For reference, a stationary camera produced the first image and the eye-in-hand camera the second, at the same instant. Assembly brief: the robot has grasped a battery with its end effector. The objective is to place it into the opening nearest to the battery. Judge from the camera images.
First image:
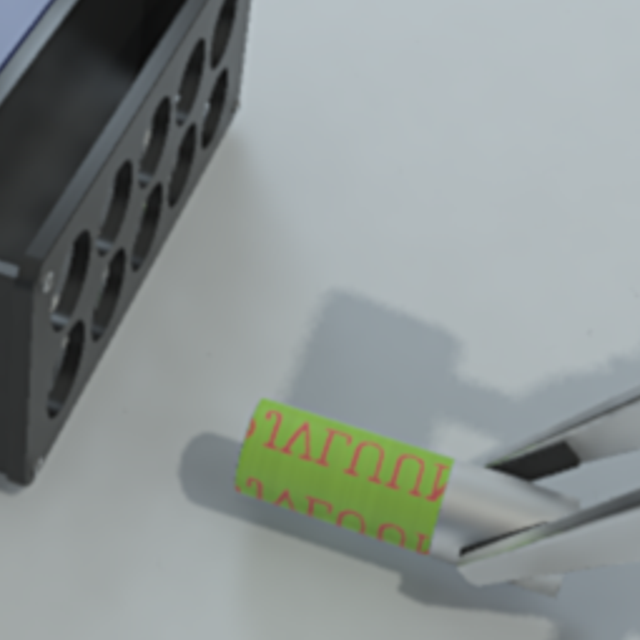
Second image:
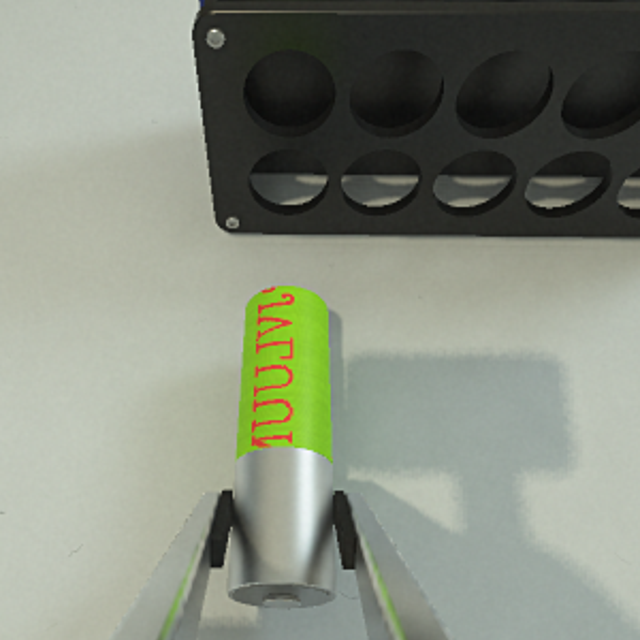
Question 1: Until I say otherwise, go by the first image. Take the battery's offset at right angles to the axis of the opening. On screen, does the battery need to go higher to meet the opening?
Yes
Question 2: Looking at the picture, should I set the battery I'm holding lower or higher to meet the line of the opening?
higher
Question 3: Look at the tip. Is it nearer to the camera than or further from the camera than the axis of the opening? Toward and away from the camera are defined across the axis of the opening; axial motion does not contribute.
further
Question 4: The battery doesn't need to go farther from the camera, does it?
No, it doesn't.
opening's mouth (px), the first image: [66, 368]
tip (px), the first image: [248, 443]
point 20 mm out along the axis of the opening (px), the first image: [150, 396]
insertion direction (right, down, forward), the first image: [-0.93, -0.25, 0.27]
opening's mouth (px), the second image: [288, 183]
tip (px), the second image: [286, 312]
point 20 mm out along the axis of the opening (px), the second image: [287, 233]
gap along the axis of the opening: 4.3 cm
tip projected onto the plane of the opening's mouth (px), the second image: [288, 197]
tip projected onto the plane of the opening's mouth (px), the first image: [65, 384]
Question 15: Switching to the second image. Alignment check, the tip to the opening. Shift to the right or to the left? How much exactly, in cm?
0.0 cm
